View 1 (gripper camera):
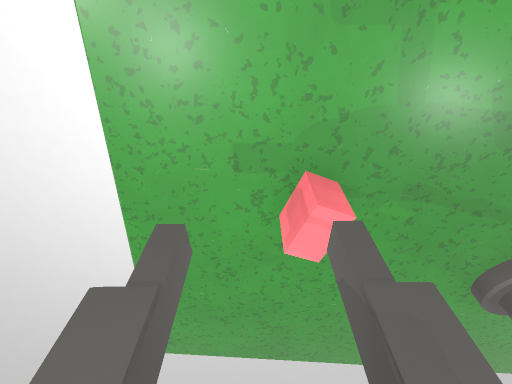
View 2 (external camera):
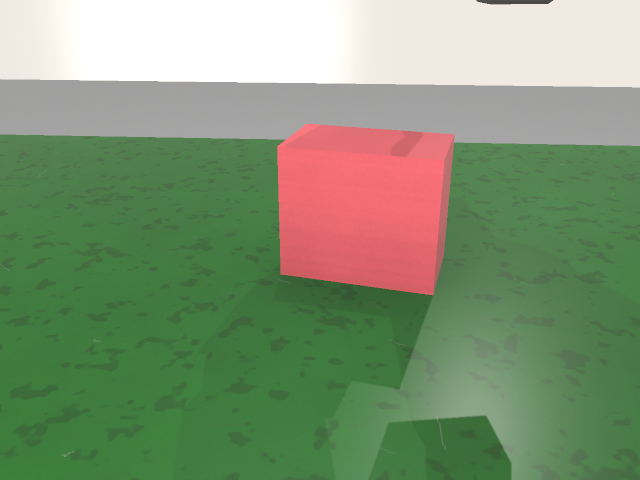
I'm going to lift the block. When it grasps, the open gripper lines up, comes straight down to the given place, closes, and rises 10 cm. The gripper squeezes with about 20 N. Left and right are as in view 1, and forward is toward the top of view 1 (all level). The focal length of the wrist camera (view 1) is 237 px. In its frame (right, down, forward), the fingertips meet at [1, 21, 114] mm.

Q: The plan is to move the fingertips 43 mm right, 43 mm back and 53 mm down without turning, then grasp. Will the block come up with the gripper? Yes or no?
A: Yes
